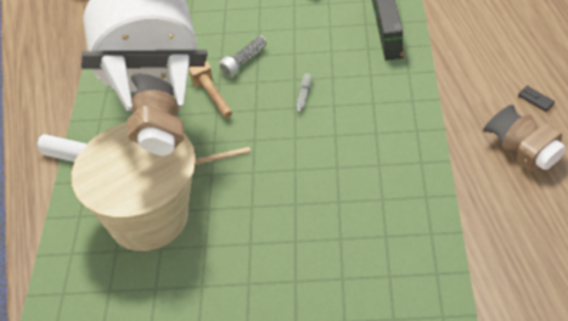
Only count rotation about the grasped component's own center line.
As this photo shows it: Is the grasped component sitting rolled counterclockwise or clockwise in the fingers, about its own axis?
clockwise

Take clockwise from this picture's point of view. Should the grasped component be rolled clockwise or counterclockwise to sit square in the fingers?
counterclockwise
